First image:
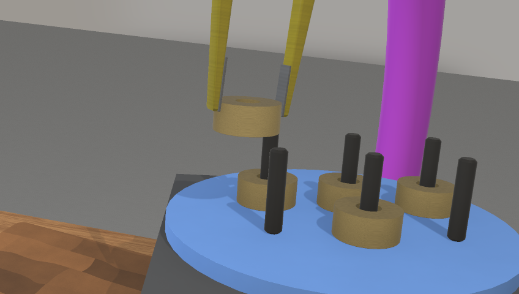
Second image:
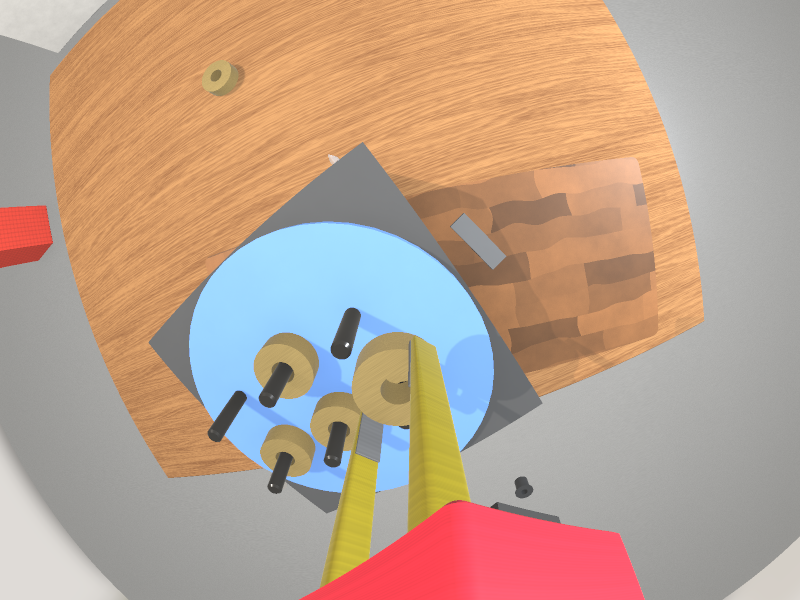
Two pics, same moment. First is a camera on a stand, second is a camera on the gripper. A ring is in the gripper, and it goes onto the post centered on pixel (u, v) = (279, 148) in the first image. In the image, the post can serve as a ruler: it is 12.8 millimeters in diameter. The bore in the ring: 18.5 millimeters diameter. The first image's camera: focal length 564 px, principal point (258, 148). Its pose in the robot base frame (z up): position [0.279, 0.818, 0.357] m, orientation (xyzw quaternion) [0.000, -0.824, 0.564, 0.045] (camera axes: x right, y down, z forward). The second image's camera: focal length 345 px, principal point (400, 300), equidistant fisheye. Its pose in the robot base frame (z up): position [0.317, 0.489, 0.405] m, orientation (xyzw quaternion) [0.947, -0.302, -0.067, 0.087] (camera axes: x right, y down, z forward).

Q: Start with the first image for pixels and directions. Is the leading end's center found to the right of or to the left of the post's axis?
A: left

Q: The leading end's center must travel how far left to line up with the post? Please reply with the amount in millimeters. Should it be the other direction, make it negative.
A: -24.1

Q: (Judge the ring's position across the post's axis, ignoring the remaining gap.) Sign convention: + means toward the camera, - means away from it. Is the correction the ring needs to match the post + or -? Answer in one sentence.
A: The correction is +.
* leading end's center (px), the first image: (246, 130)
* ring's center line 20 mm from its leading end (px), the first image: (247, 102)
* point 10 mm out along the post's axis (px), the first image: (280, 134)
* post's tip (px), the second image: (340, 351)
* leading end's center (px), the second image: (397, 370)
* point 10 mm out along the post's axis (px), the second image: (338, 359)
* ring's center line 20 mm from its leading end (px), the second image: (398, 388)
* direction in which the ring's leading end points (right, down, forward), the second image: [-0.01, -0.32, 0.95]
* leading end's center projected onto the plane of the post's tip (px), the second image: (397, 364)
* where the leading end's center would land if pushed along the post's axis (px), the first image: (245, 138)
